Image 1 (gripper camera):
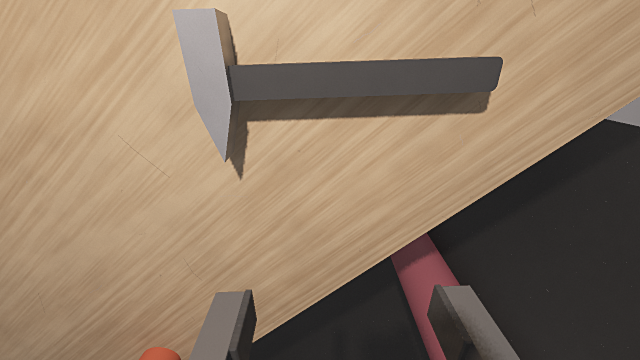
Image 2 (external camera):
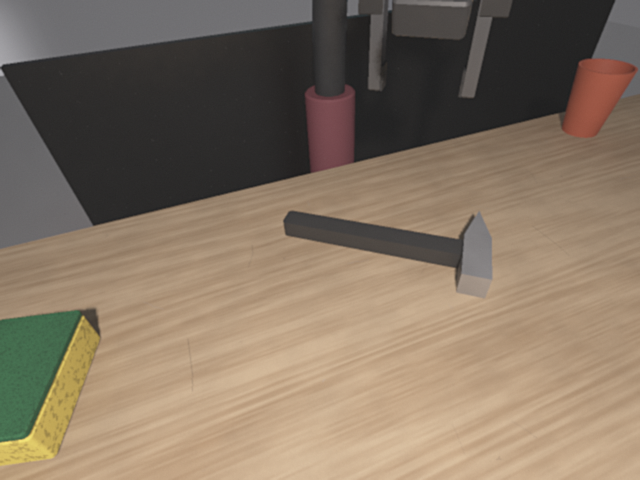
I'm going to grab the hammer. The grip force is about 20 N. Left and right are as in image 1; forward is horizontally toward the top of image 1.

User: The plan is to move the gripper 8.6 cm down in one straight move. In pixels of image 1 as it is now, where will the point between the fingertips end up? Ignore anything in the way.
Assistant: [329, 194]

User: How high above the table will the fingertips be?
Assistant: 4.9 cm

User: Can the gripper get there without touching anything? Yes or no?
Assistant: Yes
